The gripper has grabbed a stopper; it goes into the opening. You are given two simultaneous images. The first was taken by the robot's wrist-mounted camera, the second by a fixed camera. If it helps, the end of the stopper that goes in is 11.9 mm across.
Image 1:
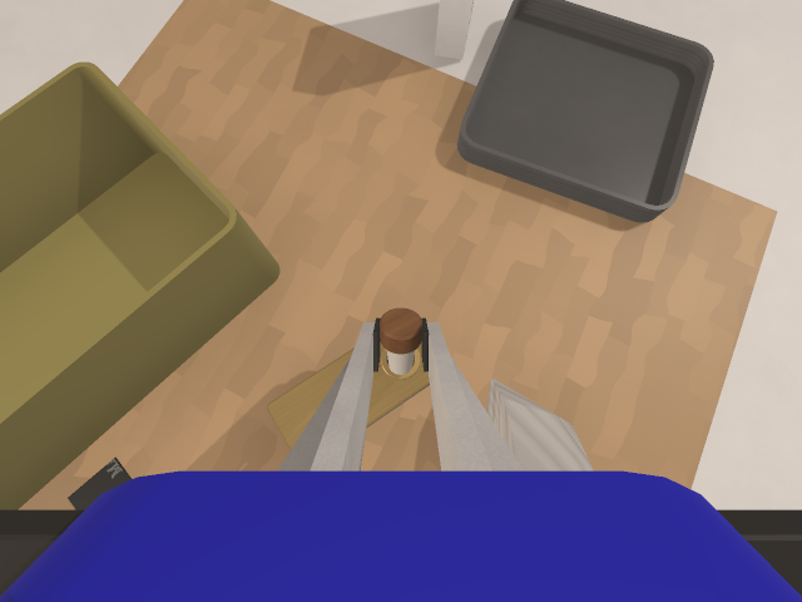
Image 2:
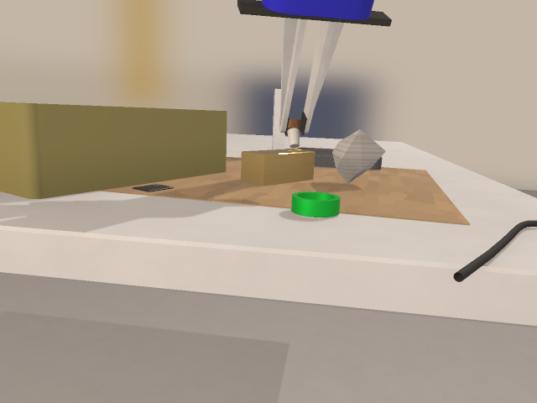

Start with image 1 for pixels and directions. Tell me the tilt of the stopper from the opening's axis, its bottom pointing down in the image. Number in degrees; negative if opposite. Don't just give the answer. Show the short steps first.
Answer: Bottom at (400, 365)
20 mm back along its center line: (400, 334)
If it were straight, that would be at (400, 359)
The difference has a component of 25.3 px up in the image
At about 2.56 px/mm, that's 25.3 / 2.56 = 9.9 mm
Its tail end leans asin(9.9 / 20) = 30° that way, so its bottom points down in the image
Answer: 30
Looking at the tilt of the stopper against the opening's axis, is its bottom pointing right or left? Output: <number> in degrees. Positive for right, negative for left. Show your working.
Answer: Bottom at (400, 365)
20 mm back along its center line: (400, 334)
If it were straight, that would be at (400, 359)
The difference has a component of 0.2 px right
At about 2.57 px/mm, that's 0.2 / 2.57 = 0.1 mm
Its tail end leans asin(0.1 / 20) = 0° that way
Answer: 0
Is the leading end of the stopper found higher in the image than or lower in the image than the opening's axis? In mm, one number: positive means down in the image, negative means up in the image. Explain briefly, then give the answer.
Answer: Bottom at (400, 365), opening at (400, 358)
Gap along the axis ≈ 3.4 mm
Pushed straight in, it lands at (400, 366)
Its miss has a component of 7.3 px down in the image
Scale that way ≈ 2.31 px/mm
Offset = 7.3 / 2.31 = 3.2 mm
Answer: 3.2
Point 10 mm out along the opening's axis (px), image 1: (400, 355)
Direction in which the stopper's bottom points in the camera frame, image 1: [-0.01, 0.70, 0.72]
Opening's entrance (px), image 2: (293, 149)
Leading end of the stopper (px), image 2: (294, 146)
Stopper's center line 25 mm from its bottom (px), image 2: (292, 124)
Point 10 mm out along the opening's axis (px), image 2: (294, 139)
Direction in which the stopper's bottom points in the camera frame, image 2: [0.07, 0.95, -0.30]
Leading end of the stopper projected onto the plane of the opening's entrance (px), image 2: (294, 149)
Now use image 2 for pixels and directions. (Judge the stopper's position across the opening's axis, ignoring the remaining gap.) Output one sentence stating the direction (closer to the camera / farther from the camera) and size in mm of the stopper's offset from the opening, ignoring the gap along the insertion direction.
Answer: The stopper is 3.1 mm closer to the camera.
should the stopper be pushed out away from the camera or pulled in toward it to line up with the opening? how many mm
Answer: pushed out away from the camera, 3.1 mm
